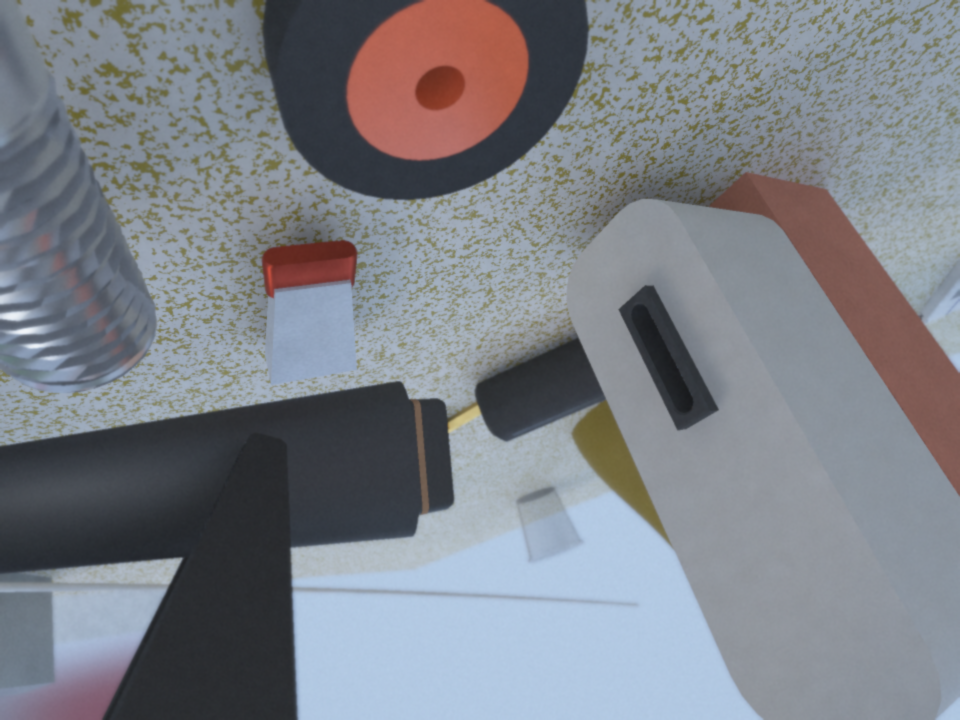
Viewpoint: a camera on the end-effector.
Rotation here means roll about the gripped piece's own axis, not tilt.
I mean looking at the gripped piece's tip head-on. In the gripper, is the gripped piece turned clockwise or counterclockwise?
Counterclockwise
